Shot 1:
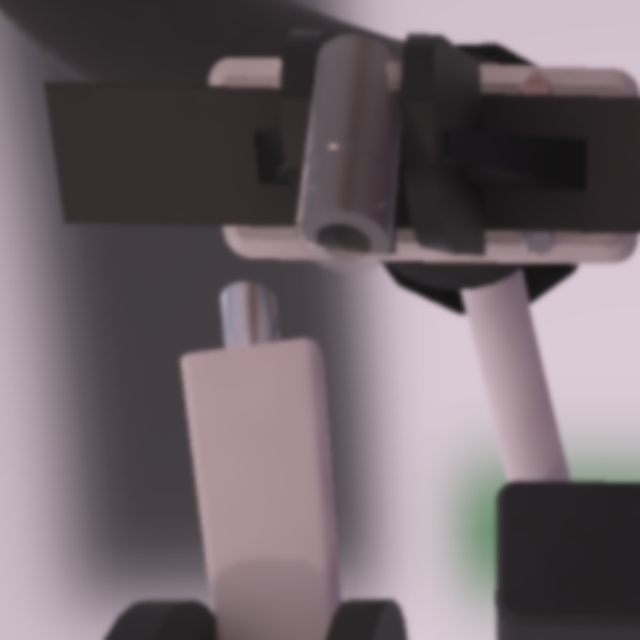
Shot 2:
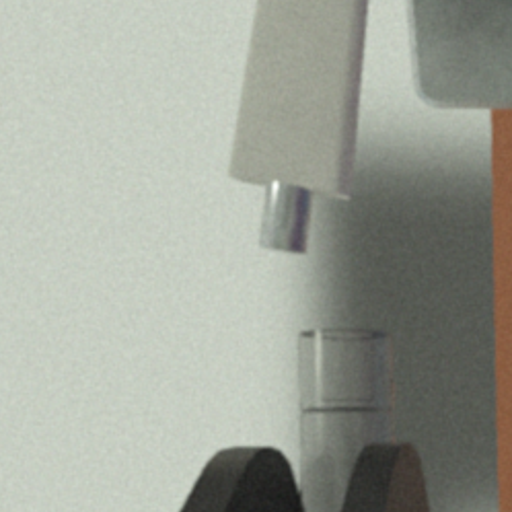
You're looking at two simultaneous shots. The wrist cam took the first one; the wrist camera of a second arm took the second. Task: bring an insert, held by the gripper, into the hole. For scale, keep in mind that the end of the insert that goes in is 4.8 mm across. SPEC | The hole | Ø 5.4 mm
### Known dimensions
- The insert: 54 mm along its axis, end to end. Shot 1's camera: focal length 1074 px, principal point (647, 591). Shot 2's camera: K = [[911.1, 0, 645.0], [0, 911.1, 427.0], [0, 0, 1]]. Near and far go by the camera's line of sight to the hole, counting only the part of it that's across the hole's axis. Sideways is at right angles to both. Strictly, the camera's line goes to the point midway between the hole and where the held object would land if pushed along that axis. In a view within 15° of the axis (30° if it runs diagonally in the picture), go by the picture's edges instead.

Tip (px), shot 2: (282, 250)
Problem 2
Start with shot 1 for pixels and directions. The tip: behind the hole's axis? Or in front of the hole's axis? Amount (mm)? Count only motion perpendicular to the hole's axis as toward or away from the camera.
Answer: In front, 1 mm
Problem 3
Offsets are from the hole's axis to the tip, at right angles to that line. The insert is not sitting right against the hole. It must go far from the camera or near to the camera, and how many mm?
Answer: Far from the camera, by 1 mm.
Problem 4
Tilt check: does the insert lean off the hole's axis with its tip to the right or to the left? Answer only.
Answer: Left
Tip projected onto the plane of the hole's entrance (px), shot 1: (259, 216)
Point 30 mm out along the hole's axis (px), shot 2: (340, 47)
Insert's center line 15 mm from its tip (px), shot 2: (300, 109)
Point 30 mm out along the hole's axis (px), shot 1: (315, 508)
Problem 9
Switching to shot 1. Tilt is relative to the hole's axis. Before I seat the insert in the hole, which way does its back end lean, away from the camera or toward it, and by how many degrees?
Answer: Away from the camera, by 2 degrees.
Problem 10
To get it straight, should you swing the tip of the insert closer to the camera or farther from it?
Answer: farther
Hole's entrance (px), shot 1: (343, 242)
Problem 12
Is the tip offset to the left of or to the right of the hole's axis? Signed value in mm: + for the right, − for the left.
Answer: -8
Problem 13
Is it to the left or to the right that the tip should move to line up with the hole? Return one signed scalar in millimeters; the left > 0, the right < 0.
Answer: -8
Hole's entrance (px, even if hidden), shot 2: (345, 334)
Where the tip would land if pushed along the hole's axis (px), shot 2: (283, 340)
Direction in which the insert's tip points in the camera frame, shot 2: [-0.15, 0.99, 0.06]
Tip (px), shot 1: (247, 296)
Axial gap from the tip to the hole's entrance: 10 mm
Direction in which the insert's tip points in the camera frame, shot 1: [-0.19, -0.94, 0.28]
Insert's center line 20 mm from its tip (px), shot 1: (267, 491)
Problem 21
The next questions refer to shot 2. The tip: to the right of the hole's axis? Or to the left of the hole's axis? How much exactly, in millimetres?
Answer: Left, 6 mm
